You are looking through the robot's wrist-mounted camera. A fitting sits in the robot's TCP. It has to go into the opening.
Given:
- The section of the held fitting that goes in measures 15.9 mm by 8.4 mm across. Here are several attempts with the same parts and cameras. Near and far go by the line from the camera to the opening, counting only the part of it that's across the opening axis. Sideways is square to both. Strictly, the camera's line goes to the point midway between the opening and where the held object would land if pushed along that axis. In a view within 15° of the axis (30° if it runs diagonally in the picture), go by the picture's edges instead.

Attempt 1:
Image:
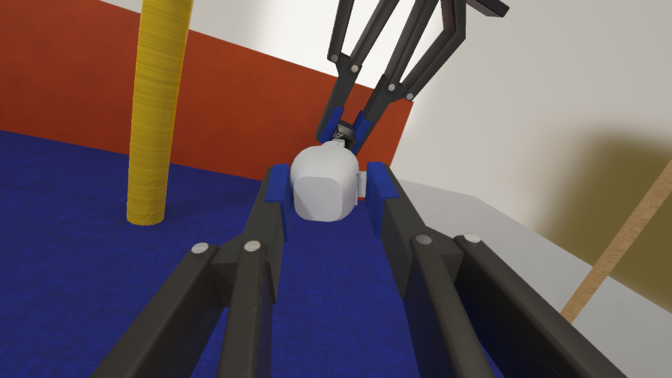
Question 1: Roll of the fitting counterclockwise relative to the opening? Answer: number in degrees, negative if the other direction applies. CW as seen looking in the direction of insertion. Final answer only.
+25
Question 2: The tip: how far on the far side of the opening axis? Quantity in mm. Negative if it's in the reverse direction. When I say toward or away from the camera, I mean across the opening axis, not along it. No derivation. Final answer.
-5.4
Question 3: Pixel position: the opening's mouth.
[341, 149]
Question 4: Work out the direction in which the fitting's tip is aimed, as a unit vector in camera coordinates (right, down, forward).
[0.15, -0.44, 0.89]

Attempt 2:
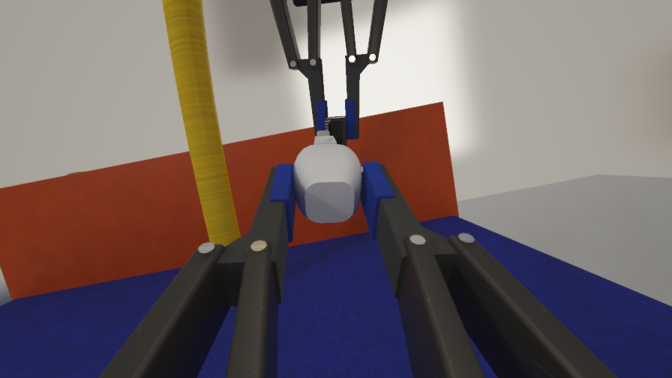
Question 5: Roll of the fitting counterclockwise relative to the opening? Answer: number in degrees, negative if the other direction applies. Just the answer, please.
-4
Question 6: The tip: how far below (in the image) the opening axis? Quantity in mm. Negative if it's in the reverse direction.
+2.7
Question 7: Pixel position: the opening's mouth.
[335, 133]
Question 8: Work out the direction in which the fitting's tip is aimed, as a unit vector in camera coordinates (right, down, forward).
[-0.06, -0.53, 0.85]

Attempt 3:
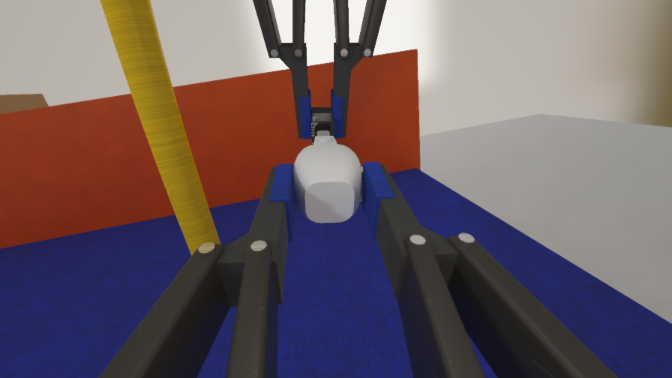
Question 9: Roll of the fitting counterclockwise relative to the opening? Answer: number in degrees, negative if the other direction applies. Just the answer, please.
0
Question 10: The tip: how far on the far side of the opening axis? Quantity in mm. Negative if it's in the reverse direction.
0.0
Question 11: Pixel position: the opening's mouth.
[322, 137]
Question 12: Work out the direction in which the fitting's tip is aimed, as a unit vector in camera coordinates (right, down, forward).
[-0.06, -0.53, 0.85]

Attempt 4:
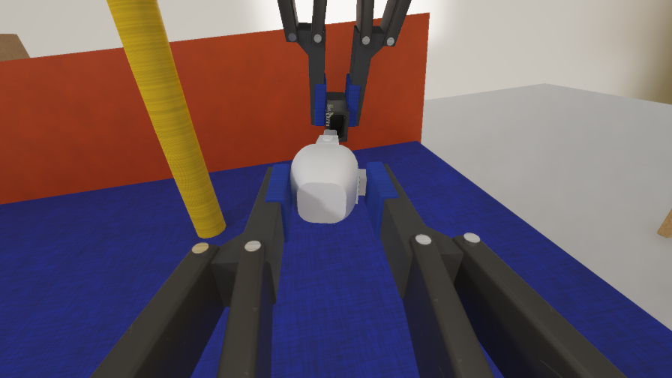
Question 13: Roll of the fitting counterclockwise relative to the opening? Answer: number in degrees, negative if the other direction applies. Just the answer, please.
+2
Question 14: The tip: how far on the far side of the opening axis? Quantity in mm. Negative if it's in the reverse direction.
+4.3
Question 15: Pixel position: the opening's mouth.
[337, 127]
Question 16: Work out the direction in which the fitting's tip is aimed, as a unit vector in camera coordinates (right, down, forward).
[0.06, -0.54, 0.84]

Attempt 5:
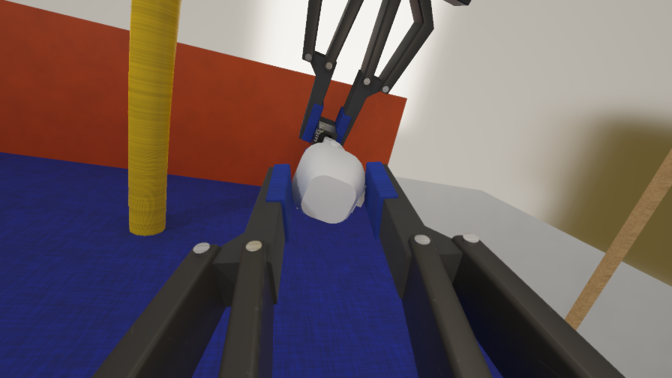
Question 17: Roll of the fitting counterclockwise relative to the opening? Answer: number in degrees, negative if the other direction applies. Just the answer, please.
-3
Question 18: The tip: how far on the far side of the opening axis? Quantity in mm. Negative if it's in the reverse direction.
-4.9
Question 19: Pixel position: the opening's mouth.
[323, 145]
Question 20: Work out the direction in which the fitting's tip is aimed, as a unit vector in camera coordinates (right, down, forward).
[-0.02, -0.46, 0.89]

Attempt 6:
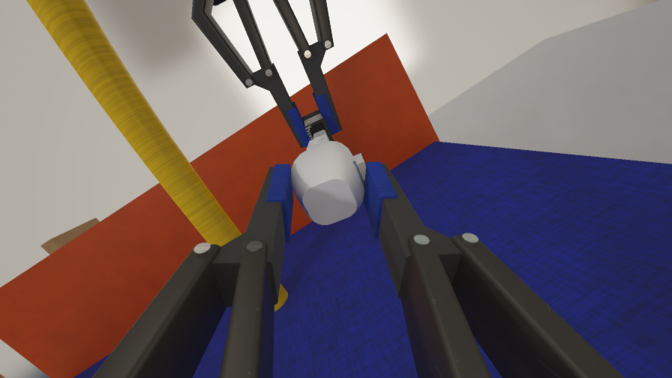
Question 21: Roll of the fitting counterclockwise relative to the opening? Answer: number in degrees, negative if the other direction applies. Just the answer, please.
+1
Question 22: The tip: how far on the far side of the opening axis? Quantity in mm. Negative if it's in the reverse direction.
-0.3
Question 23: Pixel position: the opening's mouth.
[320, 136]
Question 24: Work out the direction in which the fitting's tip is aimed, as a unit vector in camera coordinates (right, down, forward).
[-0.06, -0.53, 0.85]

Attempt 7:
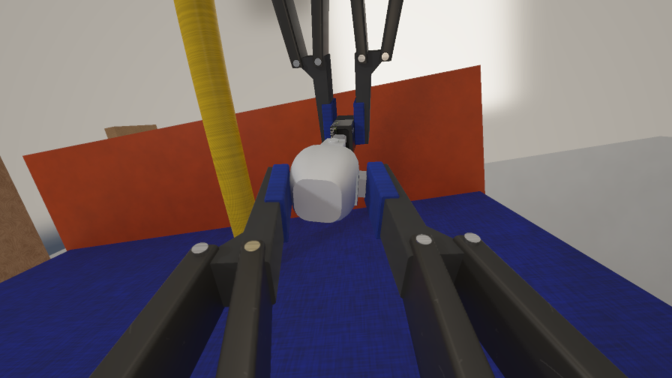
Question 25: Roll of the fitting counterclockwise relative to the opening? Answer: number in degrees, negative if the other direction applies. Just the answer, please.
-4
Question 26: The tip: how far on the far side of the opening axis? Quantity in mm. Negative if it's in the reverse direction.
-0.1
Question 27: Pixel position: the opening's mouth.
[341, 142]
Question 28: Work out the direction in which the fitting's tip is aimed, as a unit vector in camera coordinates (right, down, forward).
[0.17, -0.49, 0.86]

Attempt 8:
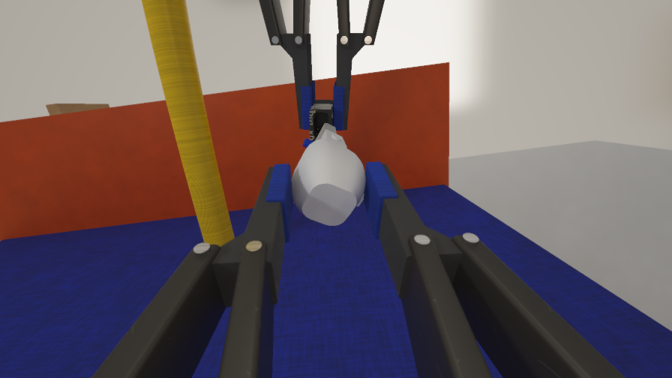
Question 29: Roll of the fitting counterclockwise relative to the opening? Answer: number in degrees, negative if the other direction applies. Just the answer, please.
-28
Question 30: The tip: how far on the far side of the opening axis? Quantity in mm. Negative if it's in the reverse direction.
+1.7
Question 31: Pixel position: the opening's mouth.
[320, 126]
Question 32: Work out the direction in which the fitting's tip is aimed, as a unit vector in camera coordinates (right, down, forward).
[-0.03, -0.60, 0.80]
